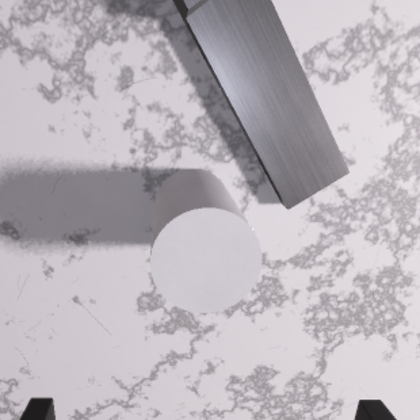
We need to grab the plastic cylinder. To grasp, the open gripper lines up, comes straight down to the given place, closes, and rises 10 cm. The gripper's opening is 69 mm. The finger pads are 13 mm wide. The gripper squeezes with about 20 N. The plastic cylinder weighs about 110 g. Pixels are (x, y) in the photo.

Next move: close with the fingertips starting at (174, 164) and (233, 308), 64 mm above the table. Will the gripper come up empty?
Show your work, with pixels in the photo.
Way in: clear.
The fingers overlap it by 25 mm from their tips.
Width at the pads: 41 mm
Once gripped, the pads press on it head-on.
Weight: about 110 g
Center of mass: (197, 230), 3 mm horizontally from the middle of where it's gripped
The pads can hold that.
Answer: No.
